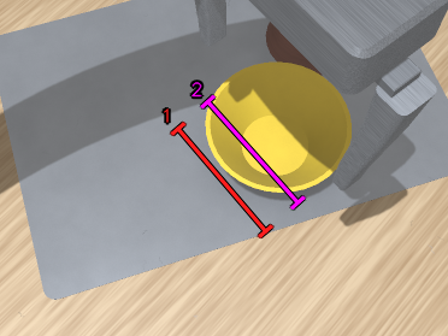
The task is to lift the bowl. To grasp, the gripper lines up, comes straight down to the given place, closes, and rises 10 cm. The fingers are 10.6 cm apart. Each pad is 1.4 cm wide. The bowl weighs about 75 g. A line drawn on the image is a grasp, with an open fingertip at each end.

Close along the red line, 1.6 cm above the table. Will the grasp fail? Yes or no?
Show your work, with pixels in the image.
Open fingertips: (178, 128) and (265, 231)
Way in: clear.
The fingers overlap it by 2.3 cm from their tips.
They meet a corner or a slope.
That's too steep for friction to hold.
Answer: Yes
